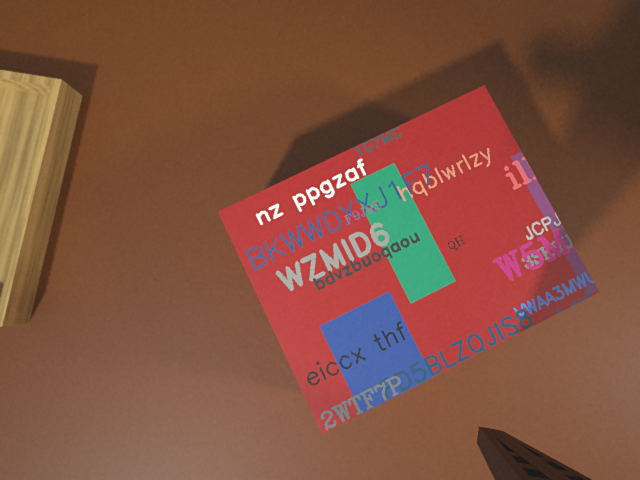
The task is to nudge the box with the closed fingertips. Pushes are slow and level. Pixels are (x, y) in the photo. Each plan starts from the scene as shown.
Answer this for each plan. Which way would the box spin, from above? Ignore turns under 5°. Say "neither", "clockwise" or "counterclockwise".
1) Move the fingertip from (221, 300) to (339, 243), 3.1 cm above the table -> clockwise
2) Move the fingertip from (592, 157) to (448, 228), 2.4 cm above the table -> neither
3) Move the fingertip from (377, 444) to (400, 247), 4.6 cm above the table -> clockwise
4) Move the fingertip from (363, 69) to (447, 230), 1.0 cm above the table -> clockwise
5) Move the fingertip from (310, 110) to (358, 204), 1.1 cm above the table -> neither
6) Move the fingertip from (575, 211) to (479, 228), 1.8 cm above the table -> neither
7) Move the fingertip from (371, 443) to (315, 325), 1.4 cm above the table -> clockwise
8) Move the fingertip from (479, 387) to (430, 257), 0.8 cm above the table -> counterclockwise
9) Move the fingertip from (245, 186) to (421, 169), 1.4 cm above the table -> clockwise
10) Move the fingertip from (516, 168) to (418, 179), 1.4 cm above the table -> counterclockwise
